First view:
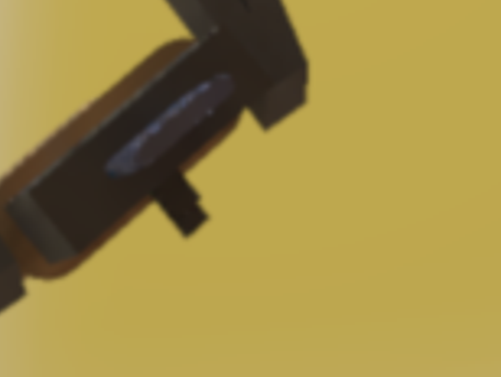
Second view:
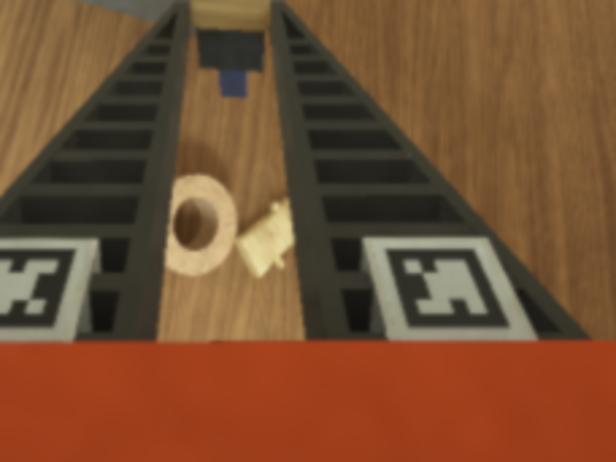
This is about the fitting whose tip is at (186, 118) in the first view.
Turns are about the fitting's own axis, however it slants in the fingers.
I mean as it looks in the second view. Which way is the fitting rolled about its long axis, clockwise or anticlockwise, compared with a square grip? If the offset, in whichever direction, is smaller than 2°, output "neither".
clockwise
